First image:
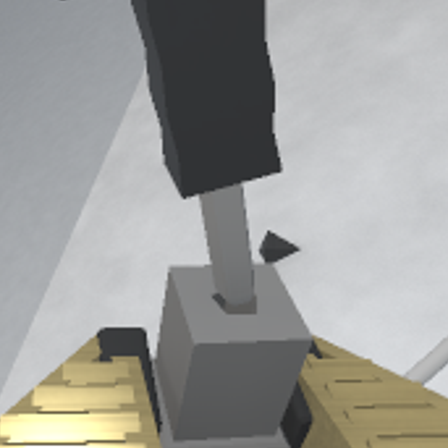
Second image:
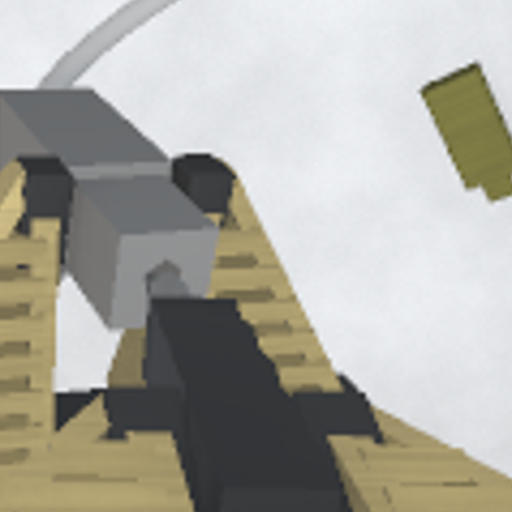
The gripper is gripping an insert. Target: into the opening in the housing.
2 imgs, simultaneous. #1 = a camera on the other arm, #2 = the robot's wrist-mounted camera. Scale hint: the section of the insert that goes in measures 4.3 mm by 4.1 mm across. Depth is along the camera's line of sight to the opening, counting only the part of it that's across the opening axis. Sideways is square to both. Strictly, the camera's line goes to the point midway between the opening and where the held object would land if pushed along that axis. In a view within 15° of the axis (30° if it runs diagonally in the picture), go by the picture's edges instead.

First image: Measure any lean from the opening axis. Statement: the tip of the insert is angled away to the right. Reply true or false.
true
